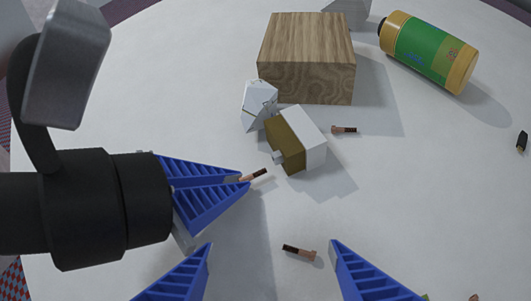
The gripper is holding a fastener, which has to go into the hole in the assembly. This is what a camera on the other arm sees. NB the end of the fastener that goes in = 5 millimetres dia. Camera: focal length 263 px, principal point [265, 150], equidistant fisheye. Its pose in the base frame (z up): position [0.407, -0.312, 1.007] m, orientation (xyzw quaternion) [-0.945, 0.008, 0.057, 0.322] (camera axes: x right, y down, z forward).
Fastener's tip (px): [266, 169]
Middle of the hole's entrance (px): [273, 159]
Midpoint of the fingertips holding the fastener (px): [243, 181]
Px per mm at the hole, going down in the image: 1.3
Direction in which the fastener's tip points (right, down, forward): [0.89, -0.41, 0.20]
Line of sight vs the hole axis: 80°
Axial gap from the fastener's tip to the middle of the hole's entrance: 0.78 cm
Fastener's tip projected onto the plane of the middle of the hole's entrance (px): [274, 166]
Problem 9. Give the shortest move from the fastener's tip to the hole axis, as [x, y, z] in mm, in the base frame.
[-0.6, 1.3, 7.6]
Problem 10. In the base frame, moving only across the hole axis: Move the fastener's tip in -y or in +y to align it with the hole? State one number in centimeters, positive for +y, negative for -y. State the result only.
0.13
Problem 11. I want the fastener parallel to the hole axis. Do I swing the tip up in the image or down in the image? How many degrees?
2° down
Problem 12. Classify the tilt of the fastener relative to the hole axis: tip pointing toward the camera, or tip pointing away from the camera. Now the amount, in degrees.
Unclear from this view: somewhere between 30° toward and 7° away. A closer look or another angle would help.
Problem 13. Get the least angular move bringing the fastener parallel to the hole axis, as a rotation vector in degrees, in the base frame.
[0, 0, -3]
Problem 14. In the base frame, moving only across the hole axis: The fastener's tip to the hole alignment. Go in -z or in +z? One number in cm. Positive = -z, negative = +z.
-0.76
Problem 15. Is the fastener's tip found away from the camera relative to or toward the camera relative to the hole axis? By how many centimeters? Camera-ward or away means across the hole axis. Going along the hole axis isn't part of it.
Hard to tell from this view: probably between 0.70 cm toward and 1.20 cm away. I'd look again from closer, or from another side.
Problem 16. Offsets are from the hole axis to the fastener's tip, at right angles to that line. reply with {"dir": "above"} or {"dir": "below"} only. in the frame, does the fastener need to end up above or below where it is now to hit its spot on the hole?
{"dir": "above"}
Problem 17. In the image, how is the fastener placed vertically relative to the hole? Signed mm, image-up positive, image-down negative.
-5.4 mm
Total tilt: 3°
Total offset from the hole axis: 0.77 cm
